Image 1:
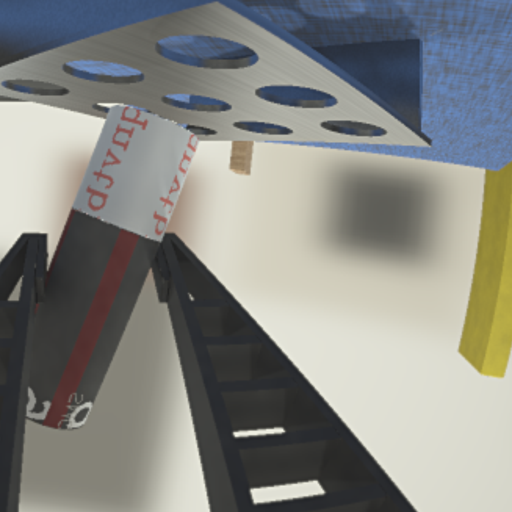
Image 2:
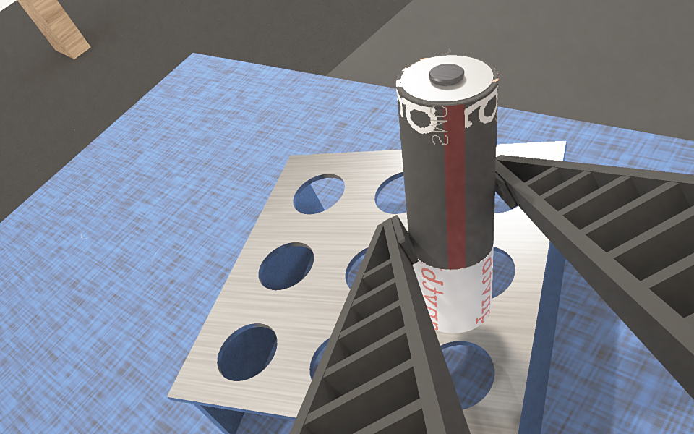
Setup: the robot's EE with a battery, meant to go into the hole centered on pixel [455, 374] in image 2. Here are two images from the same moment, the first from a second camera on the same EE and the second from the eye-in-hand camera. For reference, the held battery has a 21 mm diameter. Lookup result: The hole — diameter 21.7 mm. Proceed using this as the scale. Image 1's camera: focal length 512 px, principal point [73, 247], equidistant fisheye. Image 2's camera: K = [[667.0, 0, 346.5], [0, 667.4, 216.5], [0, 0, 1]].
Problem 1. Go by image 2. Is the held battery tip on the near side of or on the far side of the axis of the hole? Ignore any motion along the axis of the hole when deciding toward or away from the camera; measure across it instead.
far side
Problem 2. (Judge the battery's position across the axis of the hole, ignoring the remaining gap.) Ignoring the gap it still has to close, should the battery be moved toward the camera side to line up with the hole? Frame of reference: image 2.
Yes
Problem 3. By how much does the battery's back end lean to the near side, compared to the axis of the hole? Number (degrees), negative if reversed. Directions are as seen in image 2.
-1
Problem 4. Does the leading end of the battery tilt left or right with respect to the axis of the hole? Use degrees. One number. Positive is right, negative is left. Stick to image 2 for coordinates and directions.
-14
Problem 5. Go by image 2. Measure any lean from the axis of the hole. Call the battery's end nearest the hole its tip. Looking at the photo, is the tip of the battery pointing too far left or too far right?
It's pointing too far left.
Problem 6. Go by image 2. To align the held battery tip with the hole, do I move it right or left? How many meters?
left, 0.0071 m
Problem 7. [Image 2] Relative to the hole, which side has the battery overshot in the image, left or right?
Right
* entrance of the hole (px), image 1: [206, 53]
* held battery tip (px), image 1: [155, 123]
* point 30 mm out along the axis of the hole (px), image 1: [191, 197]
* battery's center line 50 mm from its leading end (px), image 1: [73, 331]
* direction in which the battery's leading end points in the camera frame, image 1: [0.36, -0.93, -0.10]
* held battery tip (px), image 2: [452, 304]
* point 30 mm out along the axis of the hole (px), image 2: [426, 312]
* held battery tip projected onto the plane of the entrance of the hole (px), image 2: [464, 332]
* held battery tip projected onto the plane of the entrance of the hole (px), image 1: [162, 61]
